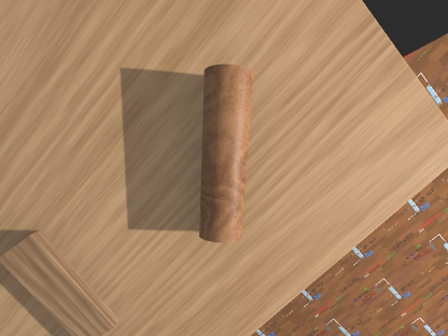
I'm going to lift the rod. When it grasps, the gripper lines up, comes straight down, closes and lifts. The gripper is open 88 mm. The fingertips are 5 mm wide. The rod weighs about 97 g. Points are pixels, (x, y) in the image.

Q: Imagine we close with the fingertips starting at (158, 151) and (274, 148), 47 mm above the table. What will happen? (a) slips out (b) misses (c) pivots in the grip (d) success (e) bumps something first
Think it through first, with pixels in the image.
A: Way in: clear.
Between the pads: nothing. They close 8 mm short of it.
Answer: b
